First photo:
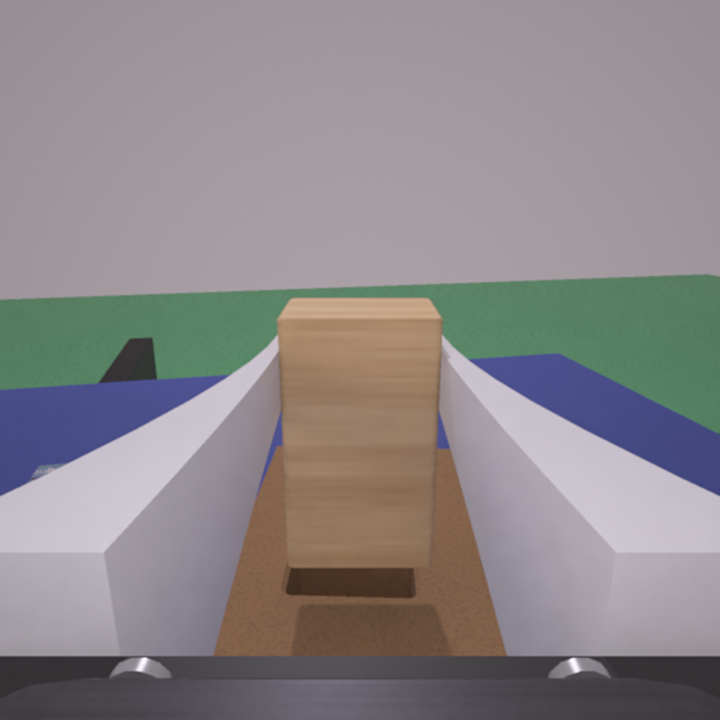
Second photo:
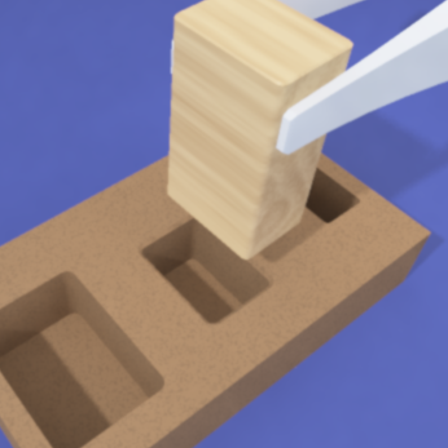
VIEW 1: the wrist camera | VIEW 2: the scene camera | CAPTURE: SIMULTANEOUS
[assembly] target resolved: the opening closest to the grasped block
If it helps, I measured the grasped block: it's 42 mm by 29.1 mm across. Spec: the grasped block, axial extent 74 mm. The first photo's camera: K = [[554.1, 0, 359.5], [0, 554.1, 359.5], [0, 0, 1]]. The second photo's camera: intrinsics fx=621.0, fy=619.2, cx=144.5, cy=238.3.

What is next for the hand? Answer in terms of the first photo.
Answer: Turn the grasped block 2° clockwise, as seen from its rear end. Move the grasped block 3 mm left and 15 mm away from the camera. Then push it straight in.
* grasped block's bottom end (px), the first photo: [359, 538]
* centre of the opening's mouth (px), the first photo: [352, 563]
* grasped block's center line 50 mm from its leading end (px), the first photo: [359, 388]
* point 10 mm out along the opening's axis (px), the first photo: [352, 538]
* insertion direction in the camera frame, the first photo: [0.00, 0.96, 0.29]
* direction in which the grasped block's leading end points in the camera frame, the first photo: [0.00, 0.96, 0.29]
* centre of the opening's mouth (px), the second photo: [204, 264]
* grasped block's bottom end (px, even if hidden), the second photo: [232, 207]
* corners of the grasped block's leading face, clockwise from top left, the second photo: [167, 193], [221, 160], [300, 220], [245, 260]
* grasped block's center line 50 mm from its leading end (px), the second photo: [250, 97]
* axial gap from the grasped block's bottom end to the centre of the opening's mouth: 20 mm
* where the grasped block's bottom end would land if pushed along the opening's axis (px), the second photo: [227, 241]
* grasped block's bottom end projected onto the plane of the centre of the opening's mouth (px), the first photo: [359, 592]
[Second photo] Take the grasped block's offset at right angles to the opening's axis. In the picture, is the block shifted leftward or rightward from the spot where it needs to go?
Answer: It's shifted rightward.
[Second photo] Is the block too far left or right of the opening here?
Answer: right
